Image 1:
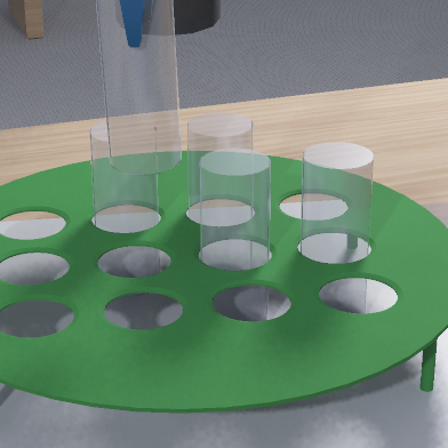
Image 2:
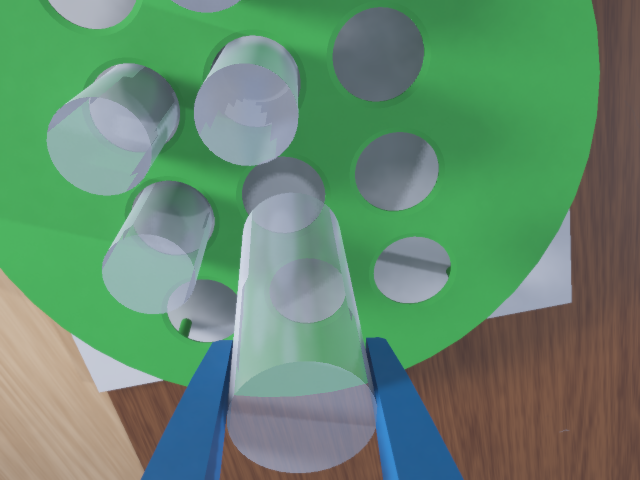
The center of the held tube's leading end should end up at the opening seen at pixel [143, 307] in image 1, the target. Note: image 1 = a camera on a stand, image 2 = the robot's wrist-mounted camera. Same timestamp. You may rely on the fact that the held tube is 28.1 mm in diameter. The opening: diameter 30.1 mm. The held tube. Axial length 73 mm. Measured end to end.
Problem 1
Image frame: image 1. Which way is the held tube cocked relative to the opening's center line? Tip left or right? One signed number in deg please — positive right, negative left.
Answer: +2
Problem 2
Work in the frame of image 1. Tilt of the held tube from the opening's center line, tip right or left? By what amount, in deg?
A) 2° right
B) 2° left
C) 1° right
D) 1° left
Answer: A
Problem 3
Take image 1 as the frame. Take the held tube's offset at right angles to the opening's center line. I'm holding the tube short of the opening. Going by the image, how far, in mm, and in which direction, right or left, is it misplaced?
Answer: 2.9 mm, right
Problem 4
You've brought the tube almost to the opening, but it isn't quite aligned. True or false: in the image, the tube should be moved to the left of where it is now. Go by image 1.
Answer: True
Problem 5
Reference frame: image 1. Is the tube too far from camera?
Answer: Yes
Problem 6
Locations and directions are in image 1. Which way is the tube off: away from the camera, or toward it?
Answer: away
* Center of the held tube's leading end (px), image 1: (146, 161)
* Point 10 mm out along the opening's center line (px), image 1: (142, 284)
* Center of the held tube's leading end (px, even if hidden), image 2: (291, 235)
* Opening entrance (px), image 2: (397, 173)
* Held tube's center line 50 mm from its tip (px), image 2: (298, 343)
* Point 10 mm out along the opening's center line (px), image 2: (401, 184)
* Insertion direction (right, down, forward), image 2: [-0.04, -0.45, 0.89]
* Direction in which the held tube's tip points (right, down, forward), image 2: [-0.07, -0.48, 0.88]
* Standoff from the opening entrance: 44.2 mm
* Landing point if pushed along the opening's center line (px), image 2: (292, 180)
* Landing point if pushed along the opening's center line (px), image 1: (149, 262)
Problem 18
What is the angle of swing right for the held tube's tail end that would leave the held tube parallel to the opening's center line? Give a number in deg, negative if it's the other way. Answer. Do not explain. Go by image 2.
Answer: -1
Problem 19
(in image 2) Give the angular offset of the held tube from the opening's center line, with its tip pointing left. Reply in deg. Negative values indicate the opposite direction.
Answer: +1
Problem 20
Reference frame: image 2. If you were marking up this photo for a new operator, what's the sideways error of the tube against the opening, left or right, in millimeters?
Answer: Left, 36.9 mm
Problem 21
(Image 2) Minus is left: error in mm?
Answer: -36.9 mm
